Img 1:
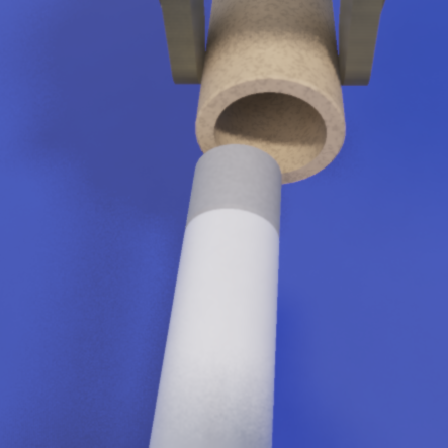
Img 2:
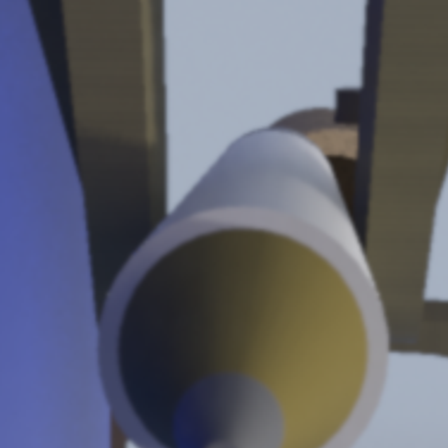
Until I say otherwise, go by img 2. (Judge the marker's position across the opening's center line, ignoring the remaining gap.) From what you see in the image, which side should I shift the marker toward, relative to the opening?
The right
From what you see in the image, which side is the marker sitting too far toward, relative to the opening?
The left
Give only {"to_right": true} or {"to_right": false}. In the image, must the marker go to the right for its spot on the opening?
{"to_right": true}
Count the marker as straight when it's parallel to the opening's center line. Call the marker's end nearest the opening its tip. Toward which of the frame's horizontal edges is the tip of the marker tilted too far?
Toward the bottom edge
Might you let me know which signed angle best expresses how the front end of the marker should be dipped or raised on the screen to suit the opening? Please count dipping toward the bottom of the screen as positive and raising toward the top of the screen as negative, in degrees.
-2°
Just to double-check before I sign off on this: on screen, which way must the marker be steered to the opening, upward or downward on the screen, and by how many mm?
Downward, 5.5 mm
